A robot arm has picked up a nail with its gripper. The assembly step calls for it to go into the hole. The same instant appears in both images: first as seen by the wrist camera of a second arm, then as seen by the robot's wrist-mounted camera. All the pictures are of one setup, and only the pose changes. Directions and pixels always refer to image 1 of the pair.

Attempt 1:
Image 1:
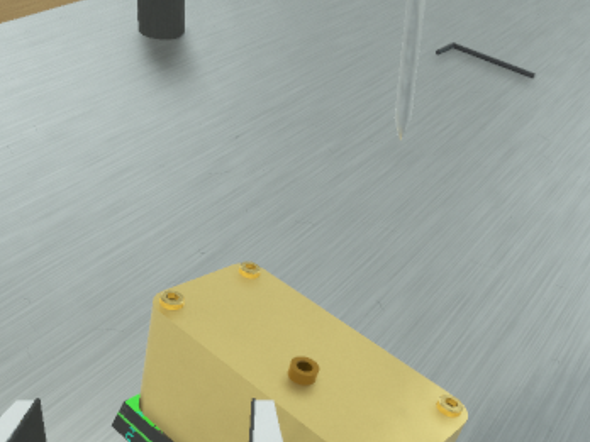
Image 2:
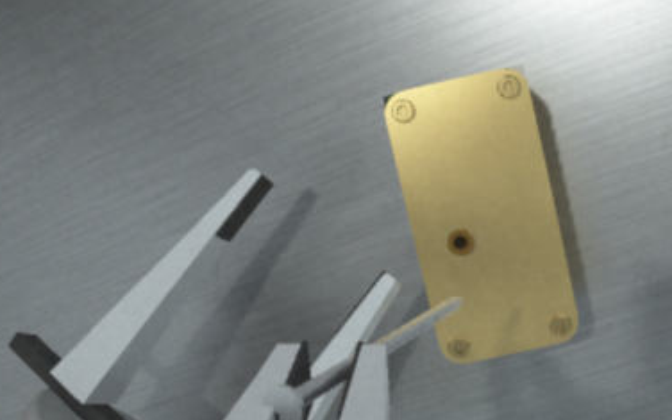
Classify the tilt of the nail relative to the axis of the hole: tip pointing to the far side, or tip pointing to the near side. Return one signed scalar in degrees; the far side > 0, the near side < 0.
14
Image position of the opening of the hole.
[304, 365]
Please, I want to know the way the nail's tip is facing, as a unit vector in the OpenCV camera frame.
[0.03, 0.68, 0.73]

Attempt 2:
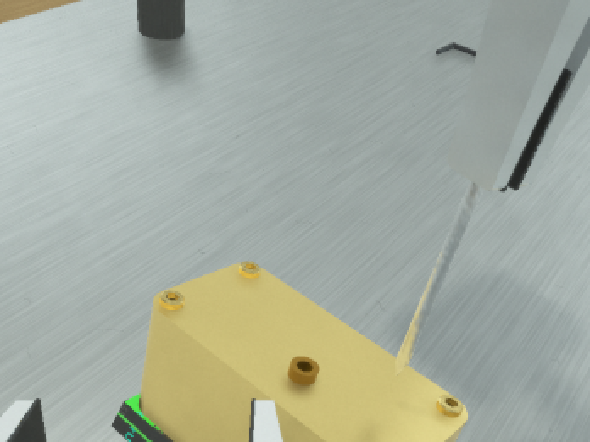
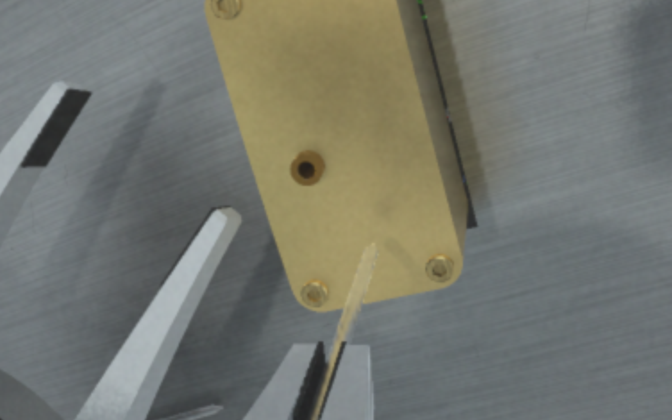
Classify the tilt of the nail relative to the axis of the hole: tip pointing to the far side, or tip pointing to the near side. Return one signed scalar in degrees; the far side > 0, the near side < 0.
0
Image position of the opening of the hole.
[304, 365]
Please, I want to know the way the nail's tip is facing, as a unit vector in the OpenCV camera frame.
[-0.22, 0.78, 0.58]

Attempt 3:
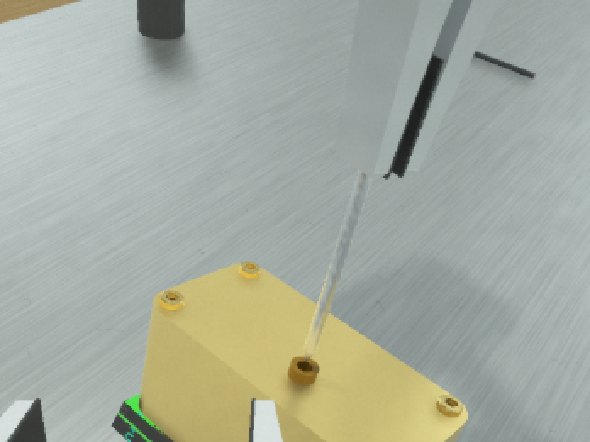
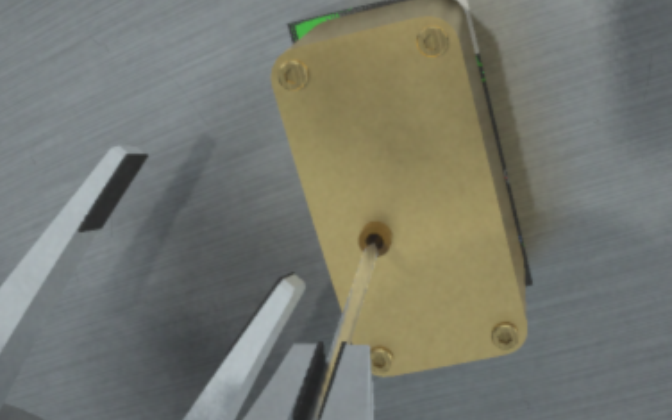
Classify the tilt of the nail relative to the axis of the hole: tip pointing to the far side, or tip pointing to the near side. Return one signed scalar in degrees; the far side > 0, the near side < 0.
0
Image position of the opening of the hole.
[304, 365]
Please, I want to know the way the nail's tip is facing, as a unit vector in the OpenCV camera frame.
[-0.22, 0.78, 0.58]

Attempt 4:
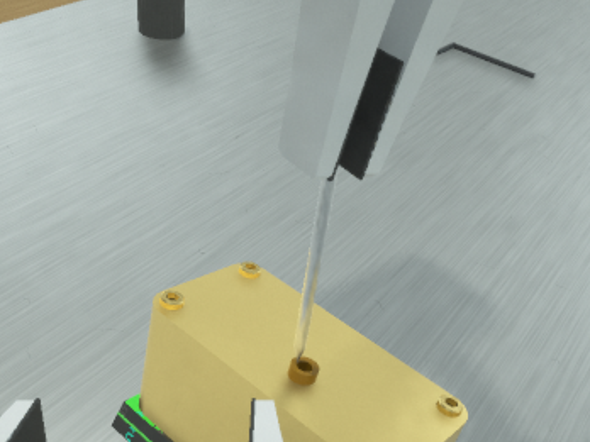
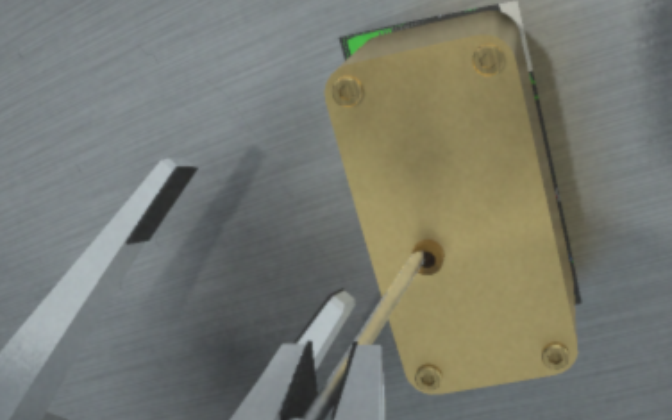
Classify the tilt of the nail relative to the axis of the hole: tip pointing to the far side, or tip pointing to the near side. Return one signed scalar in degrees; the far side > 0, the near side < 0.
4
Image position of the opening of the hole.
[304, 365]
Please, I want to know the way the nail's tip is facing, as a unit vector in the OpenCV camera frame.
[-0.11, 0.77, 0.63]

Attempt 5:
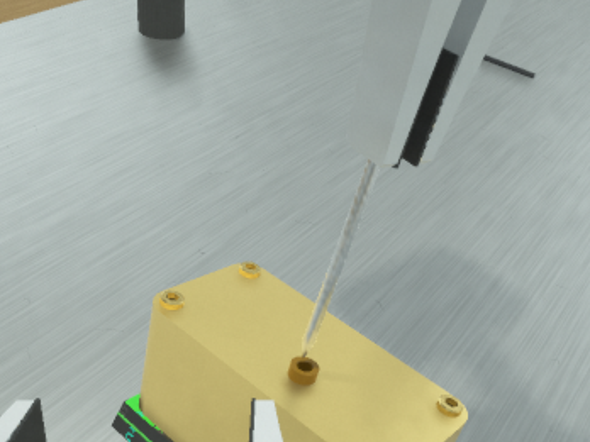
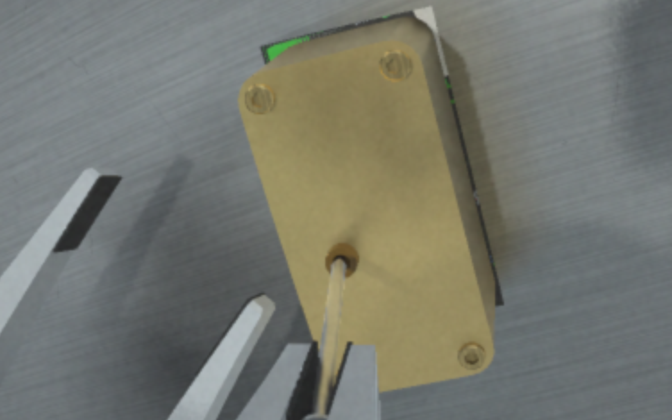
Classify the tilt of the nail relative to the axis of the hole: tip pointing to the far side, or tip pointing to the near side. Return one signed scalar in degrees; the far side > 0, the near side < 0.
-7
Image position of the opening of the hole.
[304, 365]
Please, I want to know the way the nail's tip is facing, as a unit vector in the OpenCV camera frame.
[-0.28, 0.83, 0.48]

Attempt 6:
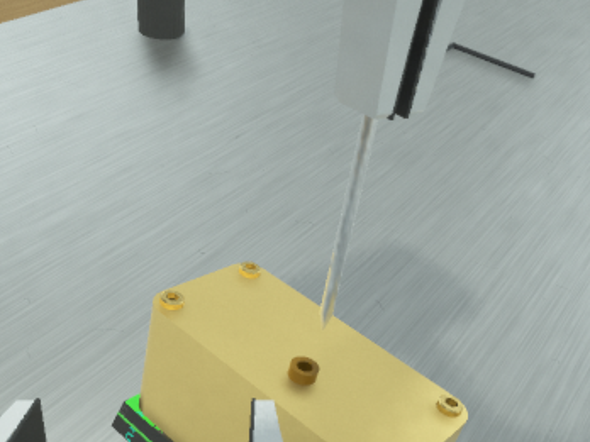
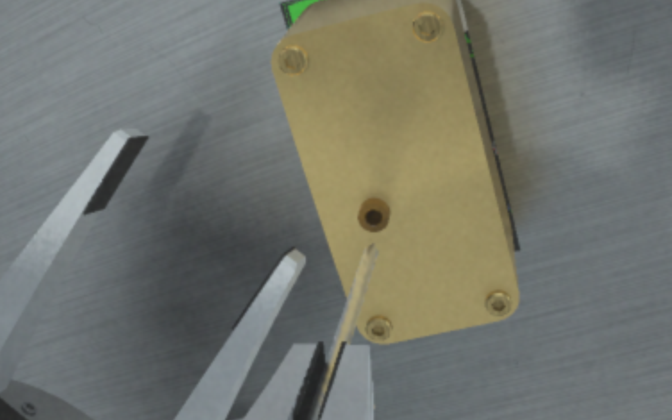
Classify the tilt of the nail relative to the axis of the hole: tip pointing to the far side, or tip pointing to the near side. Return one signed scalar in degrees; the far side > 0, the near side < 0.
-1
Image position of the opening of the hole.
[304, 365]
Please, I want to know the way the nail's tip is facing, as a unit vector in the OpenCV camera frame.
[-0.15, 0.81, 0.57]
